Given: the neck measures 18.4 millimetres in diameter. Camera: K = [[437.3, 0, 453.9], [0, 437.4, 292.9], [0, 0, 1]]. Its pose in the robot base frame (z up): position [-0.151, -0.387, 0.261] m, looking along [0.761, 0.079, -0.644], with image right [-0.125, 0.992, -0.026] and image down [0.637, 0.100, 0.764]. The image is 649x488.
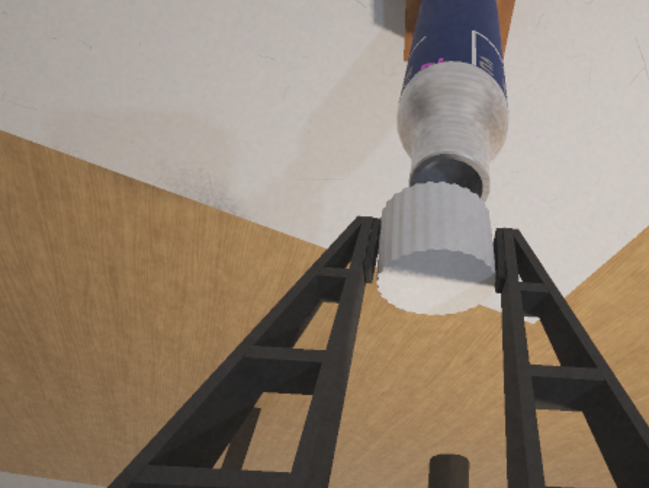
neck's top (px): (449, 188)
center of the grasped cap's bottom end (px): (435, 222)
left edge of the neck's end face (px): (408, 185)
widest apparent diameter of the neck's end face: 82 px
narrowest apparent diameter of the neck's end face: 68 px
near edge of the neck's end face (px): (452, 152)
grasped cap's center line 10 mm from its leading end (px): (436, 259)
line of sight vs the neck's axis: 36°
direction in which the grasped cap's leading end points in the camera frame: [-0.04, -0.85, 0.53]
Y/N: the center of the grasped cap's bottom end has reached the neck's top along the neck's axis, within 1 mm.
no
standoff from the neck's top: 9 mm
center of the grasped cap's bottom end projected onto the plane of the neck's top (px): (437, 197)
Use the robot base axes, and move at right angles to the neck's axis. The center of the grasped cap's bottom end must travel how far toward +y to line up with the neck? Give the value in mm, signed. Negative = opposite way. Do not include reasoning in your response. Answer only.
2
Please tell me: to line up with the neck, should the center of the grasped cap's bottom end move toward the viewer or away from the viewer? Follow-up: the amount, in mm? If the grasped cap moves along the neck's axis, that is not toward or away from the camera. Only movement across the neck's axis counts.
3 mm toward
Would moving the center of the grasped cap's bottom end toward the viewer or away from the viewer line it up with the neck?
toward
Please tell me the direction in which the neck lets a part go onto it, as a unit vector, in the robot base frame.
[0.00, 0.00, -1.00]
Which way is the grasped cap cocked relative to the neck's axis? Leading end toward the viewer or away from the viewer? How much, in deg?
8° toward
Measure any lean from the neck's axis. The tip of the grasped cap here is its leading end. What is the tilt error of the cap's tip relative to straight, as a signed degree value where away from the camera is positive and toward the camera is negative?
-8°
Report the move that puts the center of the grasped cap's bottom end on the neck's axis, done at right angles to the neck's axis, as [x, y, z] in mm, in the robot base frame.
[-2.9, 2.3, 0.0]
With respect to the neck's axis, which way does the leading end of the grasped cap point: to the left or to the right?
left
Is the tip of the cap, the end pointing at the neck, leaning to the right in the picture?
No
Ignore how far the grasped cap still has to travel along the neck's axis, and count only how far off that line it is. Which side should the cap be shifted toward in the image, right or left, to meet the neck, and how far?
Right, 2 mm
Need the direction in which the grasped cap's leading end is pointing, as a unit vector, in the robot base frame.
[-0.13, -0.08, -0.99]
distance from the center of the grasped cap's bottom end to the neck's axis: 4 mm
